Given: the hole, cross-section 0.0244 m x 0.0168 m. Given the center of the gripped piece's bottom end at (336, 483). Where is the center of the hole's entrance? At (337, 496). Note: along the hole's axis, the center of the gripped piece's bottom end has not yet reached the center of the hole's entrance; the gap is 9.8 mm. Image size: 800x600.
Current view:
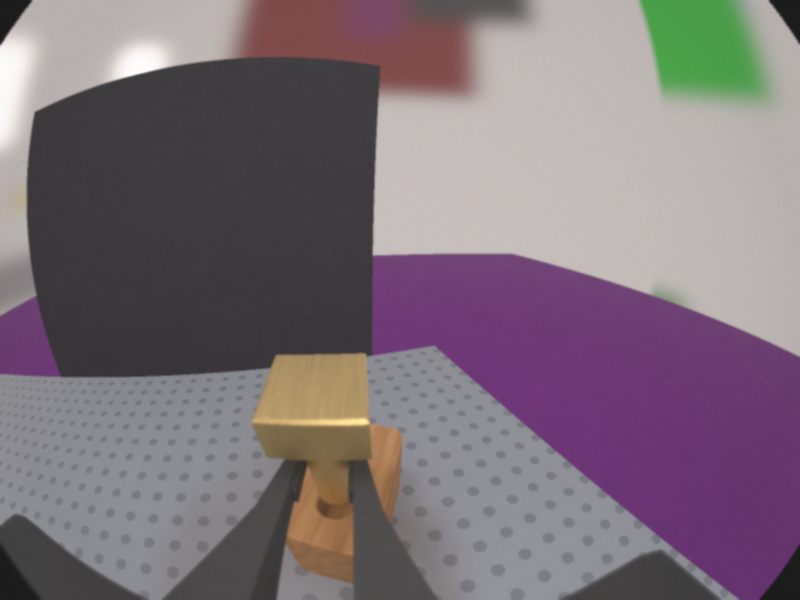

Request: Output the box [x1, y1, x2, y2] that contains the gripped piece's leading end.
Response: [321, 464, 352, 503]
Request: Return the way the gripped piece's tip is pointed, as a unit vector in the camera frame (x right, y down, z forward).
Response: [-0.02, 0.92, 0.39]
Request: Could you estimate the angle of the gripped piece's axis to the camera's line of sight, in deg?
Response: 31
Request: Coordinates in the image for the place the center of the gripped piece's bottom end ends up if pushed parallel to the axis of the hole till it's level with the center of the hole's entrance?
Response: (338, 494)
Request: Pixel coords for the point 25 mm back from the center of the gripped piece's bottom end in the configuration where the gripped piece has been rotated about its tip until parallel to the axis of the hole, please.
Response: (330, 446)
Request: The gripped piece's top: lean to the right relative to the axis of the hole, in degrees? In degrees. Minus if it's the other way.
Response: -3
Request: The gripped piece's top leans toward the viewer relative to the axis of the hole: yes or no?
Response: Yes
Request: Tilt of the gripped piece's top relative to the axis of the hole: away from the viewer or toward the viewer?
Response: Toward
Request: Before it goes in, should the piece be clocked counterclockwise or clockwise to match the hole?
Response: clockwise
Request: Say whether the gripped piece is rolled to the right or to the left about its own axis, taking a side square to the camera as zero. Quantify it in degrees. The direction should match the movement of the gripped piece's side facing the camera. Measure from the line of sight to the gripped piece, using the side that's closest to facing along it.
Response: 13 degrees left
